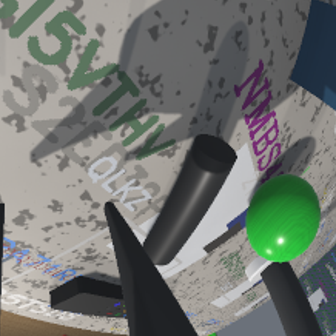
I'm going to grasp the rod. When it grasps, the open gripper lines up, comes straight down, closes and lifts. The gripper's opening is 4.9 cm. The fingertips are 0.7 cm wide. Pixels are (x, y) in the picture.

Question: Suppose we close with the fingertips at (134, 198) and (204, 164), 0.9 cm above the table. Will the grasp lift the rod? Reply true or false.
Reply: false
